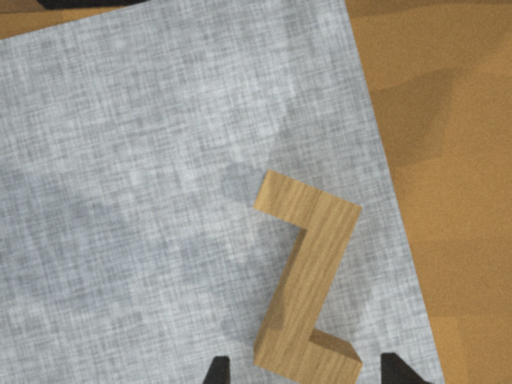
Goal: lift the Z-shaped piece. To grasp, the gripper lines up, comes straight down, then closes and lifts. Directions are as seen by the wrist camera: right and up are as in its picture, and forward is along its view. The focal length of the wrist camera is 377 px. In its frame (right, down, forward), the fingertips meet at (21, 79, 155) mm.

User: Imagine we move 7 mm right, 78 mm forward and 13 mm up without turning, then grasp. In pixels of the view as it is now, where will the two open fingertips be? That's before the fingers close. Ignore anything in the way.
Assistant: (250, 299) and (350, 297)

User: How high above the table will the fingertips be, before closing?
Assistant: 7 mm

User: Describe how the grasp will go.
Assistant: It's held firmly, and lifts cleanly.

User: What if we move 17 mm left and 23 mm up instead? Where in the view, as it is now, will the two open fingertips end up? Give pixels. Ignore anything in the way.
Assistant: (189, 329) and (340, 326)

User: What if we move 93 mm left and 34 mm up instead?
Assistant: (5, 300) and (156, 297)

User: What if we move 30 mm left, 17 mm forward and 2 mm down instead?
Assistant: (168, 370) and (303, 367)

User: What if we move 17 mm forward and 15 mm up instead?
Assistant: (233, 331) and (368, 328)

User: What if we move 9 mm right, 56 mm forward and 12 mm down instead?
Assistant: (253, 354) and (364, 352)

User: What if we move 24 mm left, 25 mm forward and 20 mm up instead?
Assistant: (185, 315) and (314, 312)
